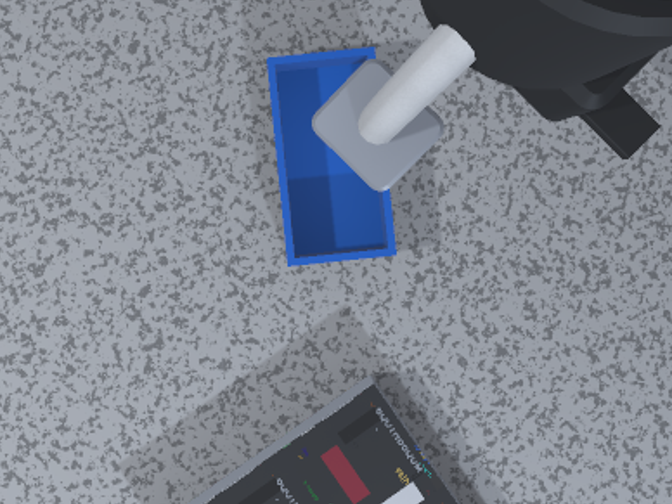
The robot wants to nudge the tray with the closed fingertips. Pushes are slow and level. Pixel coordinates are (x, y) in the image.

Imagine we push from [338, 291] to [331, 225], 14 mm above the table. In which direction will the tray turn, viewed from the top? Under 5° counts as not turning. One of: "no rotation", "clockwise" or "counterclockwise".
no rotation
